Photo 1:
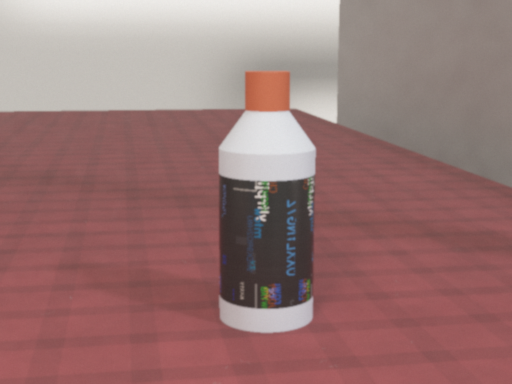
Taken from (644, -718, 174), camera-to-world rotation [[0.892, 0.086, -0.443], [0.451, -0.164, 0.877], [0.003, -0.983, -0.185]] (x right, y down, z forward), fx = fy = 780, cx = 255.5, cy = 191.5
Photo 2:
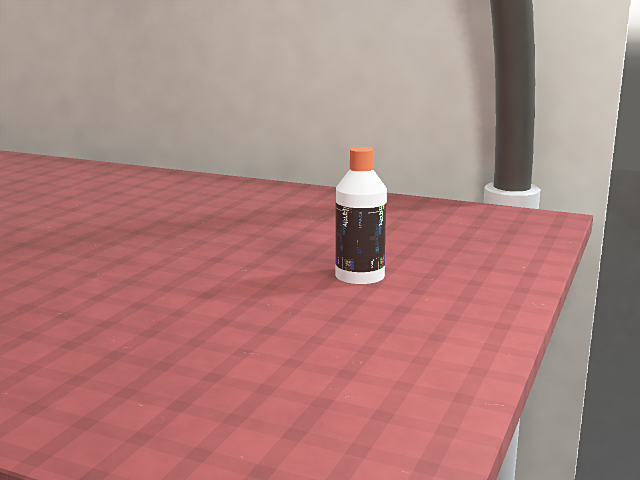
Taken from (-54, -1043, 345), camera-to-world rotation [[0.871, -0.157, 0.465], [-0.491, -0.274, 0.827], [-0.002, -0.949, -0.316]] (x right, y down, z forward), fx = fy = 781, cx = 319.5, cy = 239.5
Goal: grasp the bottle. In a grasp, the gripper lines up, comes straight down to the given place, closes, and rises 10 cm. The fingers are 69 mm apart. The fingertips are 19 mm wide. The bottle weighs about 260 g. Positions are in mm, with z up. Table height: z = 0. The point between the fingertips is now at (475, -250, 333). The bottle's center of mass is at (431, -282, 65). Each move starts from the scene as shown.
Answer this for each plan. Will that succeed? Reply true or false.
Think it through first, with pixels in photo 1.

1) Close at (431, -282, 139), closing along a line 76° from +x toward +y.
Open fingertips: (229, 104) and (300, 99)
Their height above the table: 139 mm
Way in: clear.
The fingers overlap it by 19 mm from their tips.
Width at the pads: 27 mm
Once gripped, the pads press on it head-on.
Weight: about 260 g
Center of mass: (266, 218), 1 mm horizontally from the middle of where it's gripped
The pads can hold that.
Answer: true

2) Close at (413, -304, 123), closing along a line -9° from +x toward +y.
Open fingertips: (180, 126) and (270, 133)
Their height above the table: 123 mm
Way in: clear.
The fingers overlap it by 7 mm from their tips.
They meet a corner or a slope.
That's too steep for friction to hold.
Answer: false

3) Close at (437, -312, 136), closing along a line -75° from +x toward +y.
Open fingertips: (240, 116) and (265, 106)
Their height above the table: 136 mm
Way in: a finger hits the bottle at (279, 72).
Answer: false

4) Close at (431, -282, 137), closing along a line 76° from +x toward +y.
Open fingertips: (229, 107) and (301, 101)
Their height above the table: 137 mm
Way in: clear.
The fingers overlap it by 20 mm from their tips.
Width at the pads: 27 mm
Once gripped, the pads press on it head-on.
Weight: about 260 g
Center of mass: (266, 218), 1 mm horizontally from the middle of where it's gripped
The pads can hold that.
Answer: true

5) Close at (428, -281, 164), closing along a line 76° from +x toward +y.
Open fingertips: (224, 62) and (297, 60)
Their height above the table: 164 mm
Way in: clear.
Between the pads: nothing. They close 6 mm short of it.
Answer: false

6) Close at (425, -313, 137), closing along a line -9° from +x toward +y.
Open fingertips: (190, 105) and (283, 111)
Their height above the table: 137 mm
Way in: clear.
Between the pads: nothing. They close 8 mm to the side of it.
Answer: false

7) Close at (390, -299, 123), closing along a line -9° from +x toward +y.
Open fingertips: (155, 124) and (240, 131)
Their height above the table: 123 mm
Way in: a finger hits the bottle at (251, 72).
Answer: false
